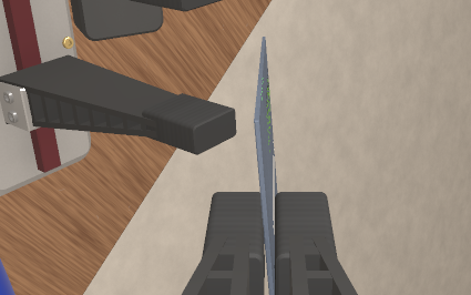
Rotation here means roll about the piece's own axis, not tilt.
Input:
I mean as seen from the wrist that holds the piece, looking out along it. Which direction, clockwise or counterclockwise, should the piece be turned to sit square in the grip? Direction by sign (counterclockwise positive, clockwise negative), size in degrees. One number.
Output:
-4

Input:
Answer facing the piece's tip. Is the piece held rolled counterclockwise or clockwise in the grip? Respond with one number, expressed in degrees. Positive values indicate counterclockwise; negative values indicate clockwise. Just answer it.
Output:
-4

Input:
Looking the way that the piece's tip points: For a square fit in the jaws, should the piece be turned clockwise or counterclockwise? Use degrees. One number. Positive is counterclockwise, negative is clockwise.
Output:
-4
